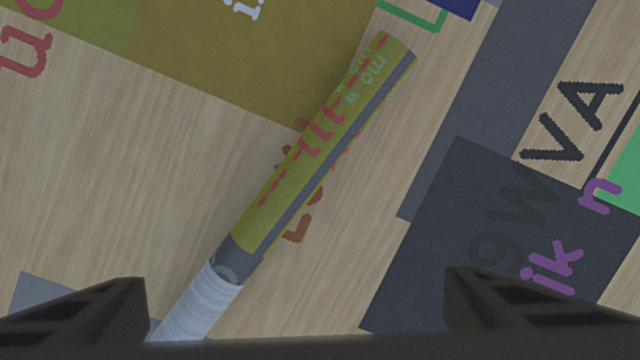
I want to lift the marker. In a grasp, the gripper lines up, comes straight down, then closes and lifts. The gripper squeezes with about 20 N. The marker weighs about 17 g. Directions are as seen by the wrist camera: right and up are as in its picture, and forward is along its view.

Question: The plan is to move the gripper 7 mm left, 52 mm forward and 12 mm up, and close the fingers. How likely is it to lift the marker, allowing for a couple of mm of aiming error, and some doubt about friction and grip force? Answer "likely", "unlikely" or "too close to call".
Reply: unlikely

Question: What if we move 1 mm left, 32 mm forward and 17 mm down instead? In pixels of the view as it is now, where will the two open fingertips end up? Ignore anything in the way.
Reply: (183, 333) and (409, 325)

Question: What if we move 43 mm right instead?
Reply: (342, 302) and (634, 292)

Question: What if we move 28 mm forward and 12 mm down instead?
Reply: (183, 321) and (417, 313)

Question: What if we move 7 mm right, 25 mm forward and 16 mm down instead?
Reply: (206, 339) and (445, 330)

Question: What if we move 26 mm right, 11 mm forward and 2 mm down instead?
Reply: (272, 298) and (539, 289)

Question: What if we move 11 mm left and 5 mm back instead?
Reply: (88, 308) and (398, 297)
